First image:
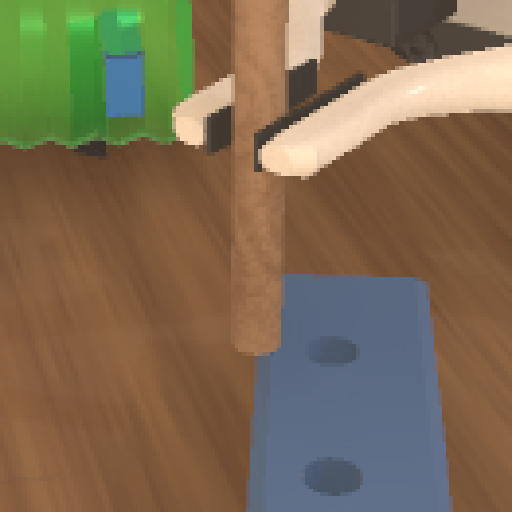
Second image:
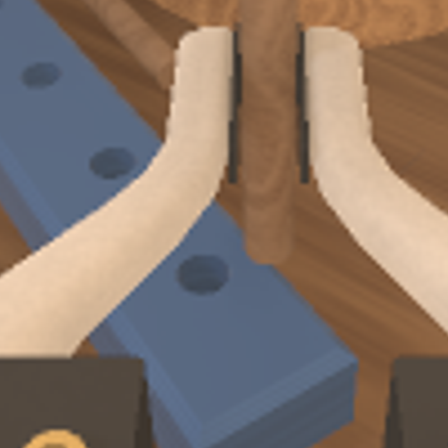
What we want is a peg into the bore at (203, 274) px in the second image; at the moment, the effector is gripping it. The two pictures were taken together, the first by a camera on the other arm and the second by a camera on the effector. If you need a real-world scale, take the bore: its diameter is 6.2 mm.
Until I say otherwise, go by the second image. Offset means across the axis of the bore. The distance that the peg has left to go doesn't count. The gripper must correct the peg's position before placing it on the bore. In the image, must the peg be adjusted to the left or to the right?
To the left
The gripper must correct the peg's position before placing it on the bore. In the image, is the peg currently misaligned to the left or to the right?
To the right
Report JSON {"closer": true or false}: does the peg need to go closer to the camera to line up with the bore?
{"closer": true}
